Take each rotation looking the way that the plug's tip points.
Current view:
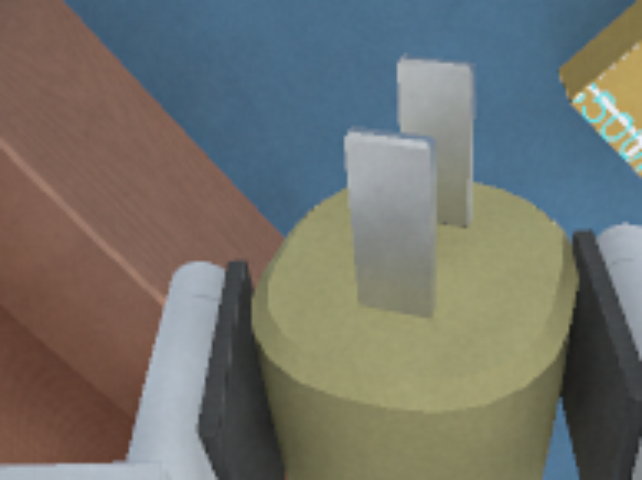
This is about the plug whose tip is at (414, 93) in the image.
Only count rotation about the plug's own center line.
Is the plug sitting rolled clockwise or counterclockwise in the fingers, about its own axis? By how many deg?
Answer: 20 degrees counterclockwise

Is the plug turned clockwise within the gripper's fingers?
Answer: no
